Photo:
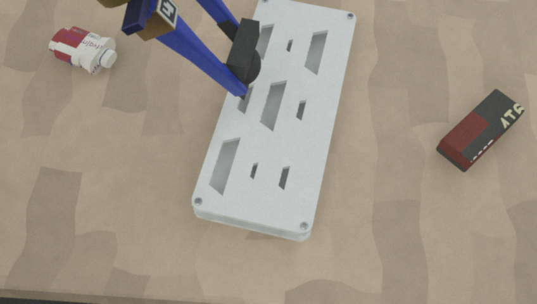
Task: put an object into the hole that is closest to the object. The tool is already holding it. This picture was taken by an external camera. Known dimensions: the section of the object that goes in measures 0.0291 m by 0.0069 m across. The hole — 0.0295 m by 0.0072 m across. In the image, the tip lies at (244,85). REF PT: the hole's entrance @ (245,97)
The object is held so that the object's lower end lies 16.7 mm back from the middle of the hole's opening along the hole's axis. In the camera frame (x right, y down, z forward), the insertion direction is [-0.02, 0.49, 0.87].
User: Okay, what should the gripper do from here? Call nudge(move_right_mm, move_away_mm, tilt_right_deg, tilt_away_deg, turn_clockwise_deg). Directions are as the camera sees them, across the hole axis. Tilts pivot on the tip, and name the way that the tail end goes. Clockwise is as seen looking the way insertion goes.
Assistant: nudge(0.0, 0.0, 0, 0, 0)
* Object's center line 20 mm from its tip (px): (244,68)
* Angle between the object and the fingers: 31 degrees
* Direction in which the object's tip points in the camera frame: [-0.02, 0.49, 0.87]
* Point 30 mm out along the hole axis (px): (244,74)
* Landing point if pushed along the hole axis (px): (245,97)
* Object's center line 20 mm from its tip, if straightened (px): (244,68)
